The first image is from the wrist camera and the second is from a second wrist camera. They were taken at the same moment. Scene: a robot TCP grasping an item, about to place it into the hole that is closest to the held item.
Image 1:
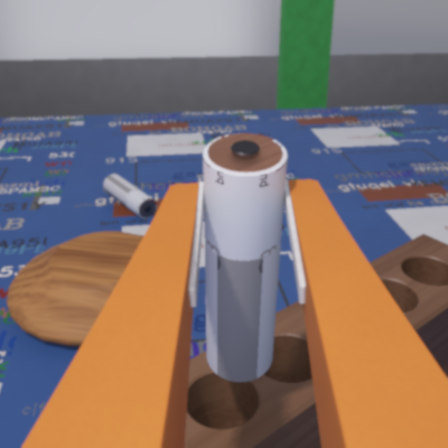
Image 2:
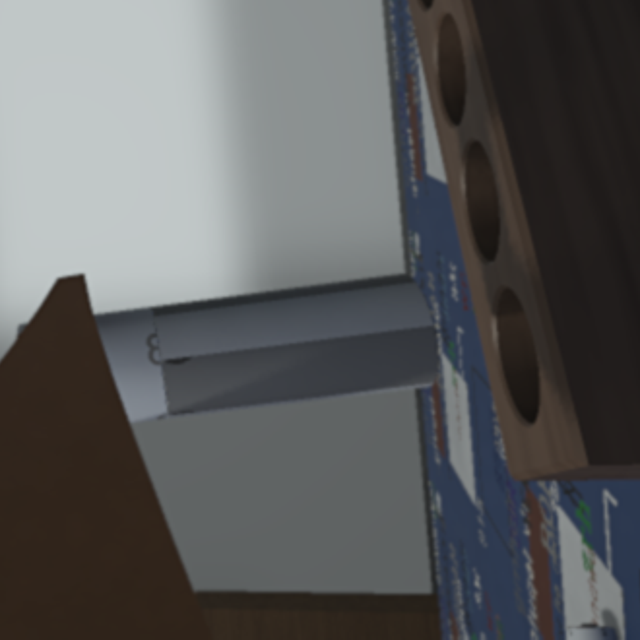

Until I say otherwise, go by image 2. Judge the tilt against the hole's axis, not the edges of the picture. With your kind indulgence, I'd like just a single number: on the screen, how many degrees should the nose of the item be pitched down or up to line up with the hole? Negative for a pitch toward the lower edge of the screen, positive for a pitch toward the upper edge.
-4°
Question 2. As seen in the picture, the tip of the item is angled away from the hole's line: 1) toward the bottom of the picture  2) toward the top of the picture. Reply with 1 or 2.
2
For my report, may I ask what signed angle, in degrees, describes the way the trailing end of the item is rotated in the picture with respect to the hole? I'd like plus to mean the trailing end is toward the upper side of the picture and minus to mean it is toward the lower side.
-4°
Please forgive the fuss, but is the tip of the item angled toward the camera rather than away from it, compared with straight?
No
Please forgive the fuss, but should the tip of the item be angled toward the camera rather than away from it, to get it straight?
Yes
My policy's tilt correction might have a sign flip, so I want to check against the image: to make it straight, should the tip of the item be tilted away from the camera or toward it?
The tip should be tilted toward the camera.
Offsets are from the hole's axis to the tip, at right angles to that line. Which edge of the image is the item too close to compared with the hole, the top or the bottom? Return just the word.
top
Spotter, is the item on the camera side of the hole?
Yes
